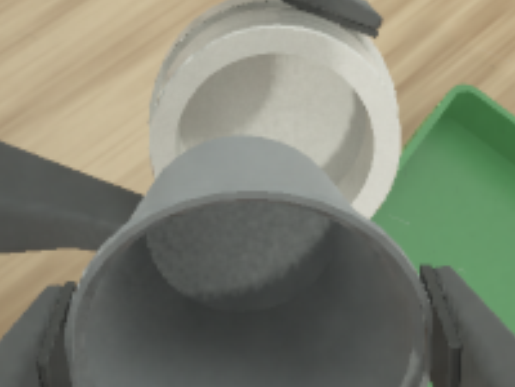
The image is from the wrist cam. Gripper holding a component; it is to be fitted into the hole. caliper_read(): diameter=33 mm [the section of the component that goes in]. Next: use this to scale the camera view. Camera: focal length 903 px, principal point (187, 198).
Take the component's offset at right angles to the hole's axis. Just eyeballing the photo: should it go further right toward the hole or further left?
It should go further right.
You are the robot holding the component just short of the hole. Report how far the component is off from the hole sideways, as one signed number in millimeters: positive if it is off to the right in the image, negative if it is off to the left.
-6.0 mm
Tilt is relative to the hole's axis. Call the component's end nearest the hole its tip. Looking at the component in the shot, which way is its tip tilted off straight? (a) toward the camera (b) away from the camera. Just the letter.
a
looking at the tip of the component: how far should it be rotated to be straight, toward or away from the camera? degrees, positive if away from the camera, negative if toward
+3°
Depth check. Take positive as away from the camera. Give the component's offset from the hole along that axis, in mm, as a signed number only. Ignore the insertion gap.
+2.1
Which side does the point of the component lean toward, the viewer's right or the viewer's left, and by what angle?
The viewer's left, 2°
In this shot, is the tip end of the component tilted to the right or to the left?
It's tilted to the left.
